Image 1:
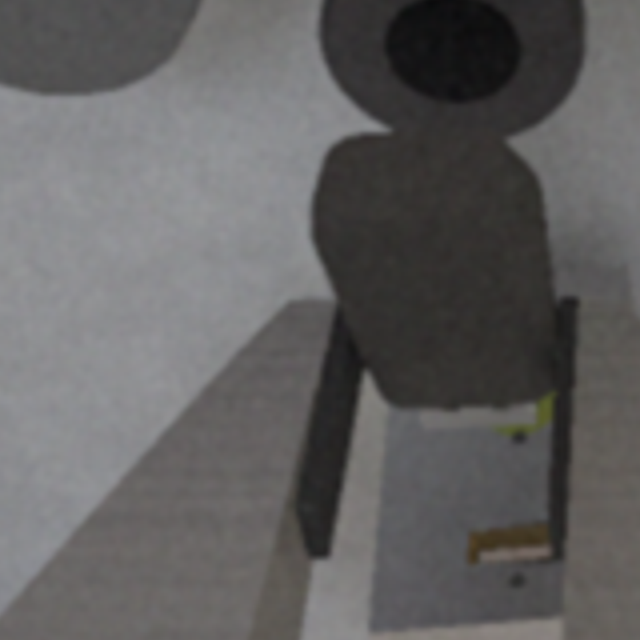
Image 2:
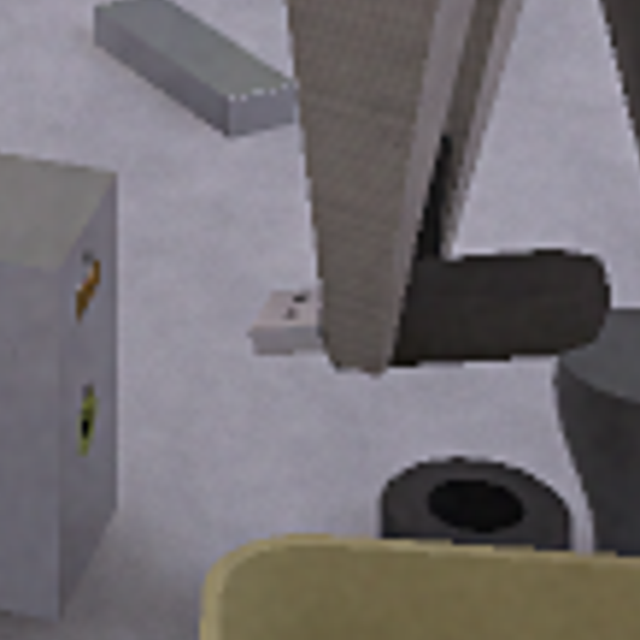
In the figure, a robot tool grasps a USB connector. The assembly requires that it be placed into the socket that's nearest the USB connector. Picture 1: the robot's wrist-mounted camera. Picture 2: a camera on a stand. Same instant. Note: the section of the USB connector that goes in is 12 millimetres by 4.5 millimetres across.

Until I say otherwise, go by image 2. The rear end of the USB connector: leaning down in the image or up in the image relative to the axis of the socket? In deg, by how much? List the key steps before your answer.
Leading end at (264, 323)
30 mm back along its center line: (460, 309)
If it were straight, that would be at (471, 360)
The difference has a component of 48.6 px up in the image
At about 7.29 px/mm, that's 48.6 / 7.29 = 6.7 mm
Its rear end leans asin(6.7 / 30) = 13° that way, so its leading end points down in the image
Answer: 13° up
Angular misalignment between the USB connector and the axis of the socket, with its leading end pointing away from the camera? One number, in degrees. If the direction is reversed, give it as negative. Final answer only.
12
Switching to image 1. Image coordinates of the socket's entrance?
(518, 544)
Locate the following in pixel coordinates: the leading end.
(480, 407)
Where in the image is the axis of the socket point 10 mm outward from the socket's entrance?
(505, 497)
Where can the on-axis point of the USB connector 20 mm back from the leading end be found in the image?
(459, 331)
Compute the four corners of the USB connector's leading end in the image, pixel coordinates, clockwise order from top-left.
(425, 391), (535, 385), (536, 424), (425, 430)
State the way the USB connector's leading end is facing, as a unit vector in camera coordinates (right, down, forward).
[0.00, 0.39, 0.92]
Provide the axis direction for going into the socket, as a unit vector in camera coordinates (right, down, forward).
[0.09, 0.64, 0.76]
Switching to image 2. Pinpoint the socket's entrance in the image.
(86, 291)
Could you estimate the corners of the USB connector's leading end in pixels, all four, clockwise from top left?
(272, 290), (280, 318), (256, 357), (247, 328)
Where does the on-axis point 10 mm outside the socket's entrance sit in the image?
(152, 302)
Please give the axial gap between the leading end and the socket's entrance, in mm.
26.8
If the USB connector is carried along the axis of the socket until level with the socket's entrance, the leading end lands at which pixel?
(86, 291)
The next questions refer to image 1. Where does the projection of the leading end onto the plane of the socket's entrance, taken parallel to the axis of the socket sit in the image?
(518, 543)
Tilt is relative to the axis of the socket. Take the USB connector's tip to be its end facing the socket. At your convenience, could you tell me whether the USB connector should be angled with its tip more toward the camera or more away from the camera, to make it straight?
Toward
